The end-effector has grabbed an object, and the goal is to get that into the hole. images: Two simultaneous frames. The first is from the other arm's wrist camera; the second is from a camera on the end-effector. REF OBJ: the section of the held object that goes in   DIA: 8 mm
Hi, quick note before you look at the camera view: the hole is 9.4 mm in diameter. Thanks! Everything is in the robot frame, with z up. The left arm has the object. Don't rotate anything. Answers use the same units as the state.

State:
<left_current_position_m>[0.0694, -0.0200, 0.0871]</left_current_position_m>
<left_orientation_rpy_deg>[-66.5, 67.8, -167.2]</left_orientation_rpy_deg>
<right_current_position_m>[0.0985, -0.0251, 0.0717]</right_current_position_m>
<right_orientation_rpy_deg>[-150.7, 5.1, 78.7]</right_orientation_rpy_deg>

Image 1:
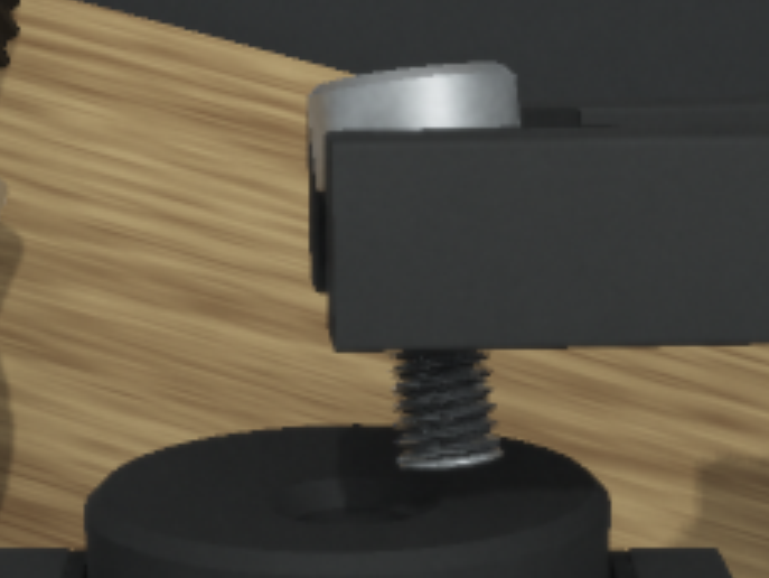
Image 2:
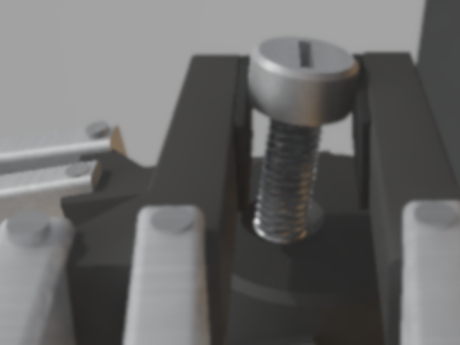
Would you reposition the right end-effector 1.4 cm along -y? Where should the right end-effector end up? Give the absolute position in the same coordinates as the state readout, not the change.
[0.0985, -0.0391, 0.0717]
